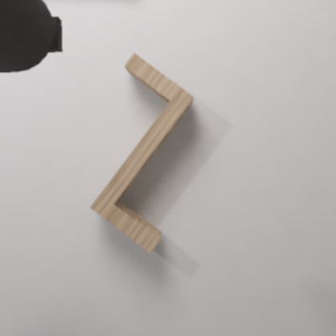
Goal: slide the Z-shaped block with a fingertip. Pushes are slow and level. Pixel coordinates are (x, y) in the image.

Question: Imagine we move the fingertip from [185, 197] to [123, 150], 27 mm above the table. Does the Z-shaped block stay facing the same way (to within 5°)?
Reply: No.
